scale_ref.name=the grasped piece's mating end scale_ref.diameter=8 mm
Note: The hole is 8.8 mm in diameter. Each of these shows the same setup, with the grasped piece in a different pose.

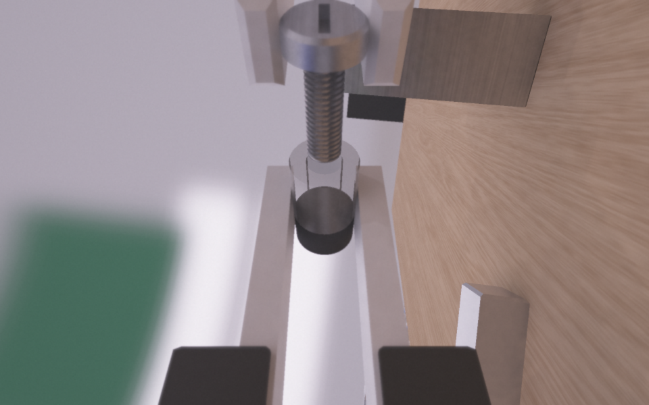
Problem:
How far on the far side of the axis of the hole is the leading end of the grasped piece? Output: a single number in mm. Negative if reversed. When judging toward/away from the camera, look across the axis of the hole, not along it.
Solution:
0.0
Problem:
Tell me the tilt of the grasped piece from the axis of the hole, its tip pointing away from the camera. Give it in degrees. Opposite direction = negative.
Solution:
0
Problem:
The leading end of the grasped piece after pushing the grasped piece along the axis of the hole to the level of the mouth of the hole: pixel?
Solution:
(324, 160)

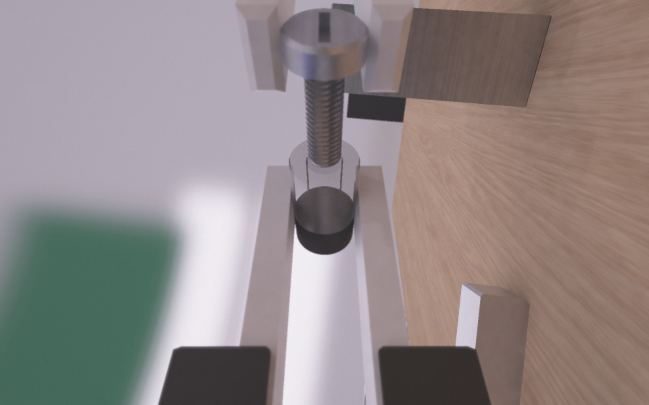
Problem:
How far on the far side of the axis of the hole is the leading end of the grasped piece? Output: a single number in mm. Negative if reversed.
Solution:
0.0
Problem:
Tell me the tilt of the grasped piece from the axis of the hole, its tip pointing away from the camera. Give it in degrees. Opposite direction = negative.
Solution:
0
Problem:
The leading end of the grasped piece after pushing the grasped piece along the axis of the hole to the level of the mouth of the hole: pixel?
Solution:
(324, 160)

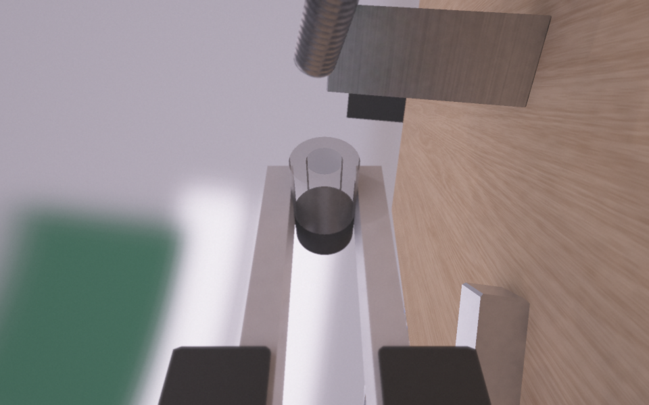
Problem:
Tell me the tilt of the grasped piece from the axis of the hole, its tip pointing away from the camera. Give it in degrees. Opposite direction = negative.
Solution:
18
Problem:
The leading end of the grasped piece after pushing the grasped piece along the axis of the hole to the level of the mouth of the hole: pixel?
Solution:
(316, 160)

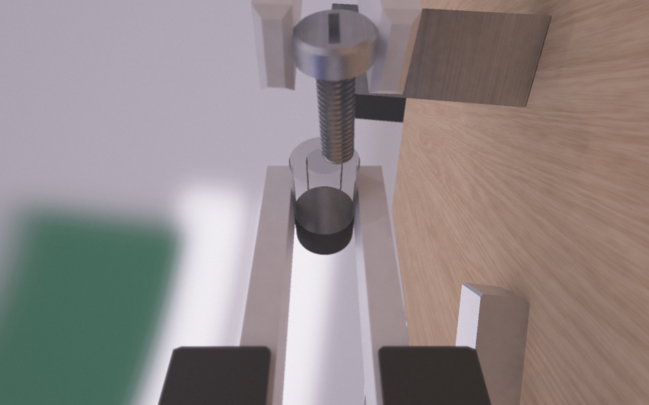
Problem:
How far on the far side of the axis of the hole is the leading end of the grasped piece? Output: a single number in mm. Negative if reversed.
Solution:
2.3
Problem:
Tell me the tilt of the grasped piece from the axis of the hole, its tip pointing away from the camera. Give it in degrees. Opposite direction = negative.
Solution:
1
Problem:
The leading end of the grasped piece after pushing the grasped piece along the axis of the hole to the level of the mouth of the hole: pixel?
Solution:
(337, 154)

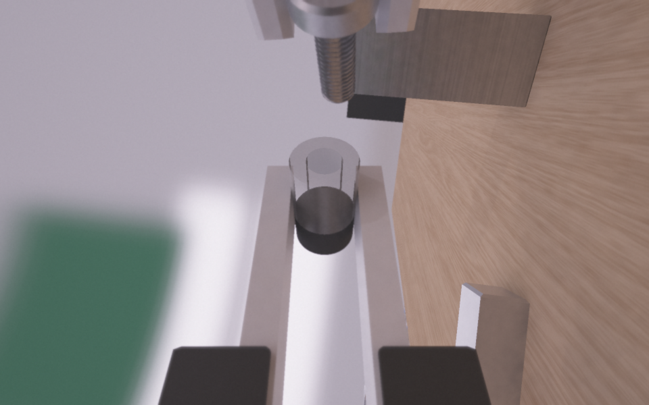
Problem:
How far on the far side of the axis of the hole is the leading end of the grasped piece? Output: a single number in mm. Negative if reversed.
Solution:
11.3
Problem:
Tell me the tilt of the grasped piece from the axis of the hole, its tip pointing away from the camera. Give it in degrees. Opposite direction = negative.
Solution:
21
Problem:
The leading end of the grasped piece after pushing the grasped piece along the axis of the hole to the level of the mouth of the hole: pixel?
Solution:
(337, 129)

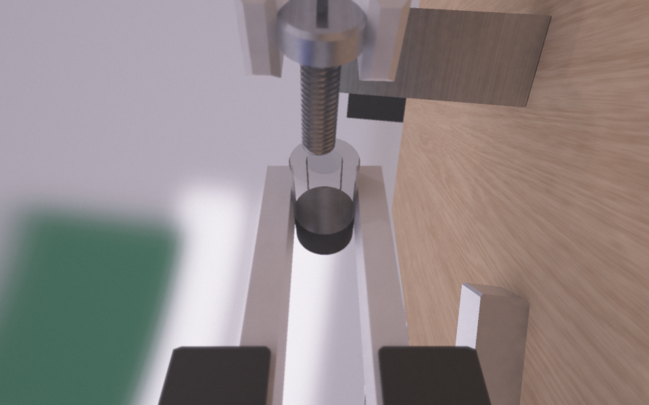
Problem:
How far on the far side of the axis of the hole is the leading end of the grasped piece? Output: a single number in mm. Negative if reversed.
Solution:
2.1
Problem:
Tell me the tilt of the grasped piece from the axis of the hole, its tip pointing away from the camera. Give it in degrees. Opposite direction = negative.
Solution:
2
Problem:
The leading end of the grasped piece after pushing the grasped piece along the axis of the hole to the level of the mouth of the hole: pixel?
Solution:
(318, 154)

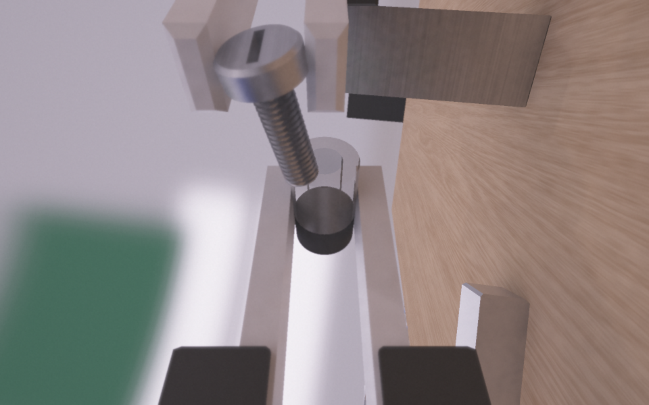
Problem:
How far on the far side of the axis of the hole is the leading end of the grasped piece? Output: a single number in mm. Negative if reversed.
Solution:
-5.7
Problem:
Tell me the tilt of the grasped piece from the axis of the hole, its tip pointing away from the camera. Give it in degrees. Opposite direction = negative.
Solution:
-1
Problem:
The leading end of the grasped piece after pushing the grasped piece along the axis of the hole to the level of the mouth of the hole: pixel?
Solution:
(302, 179)

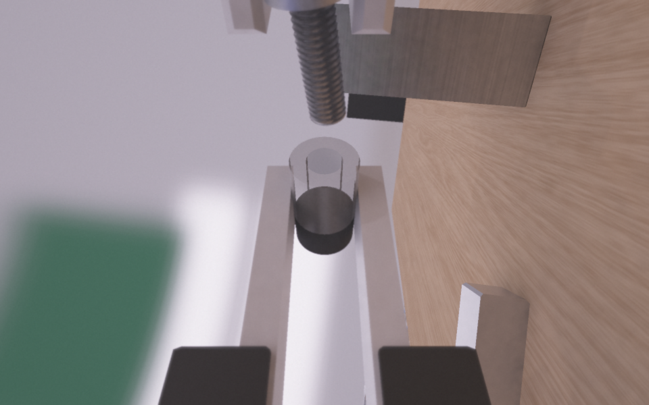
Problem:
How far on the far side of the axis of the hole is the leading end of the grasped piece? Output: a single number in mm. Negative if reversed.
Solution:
1.5
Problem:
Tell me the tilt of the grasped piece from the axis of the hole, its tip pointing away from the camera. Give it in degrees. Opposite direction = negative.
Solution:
-1
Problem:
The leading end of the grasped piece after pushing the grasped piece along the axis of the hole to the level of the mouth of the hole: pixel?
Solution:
(327, 156)
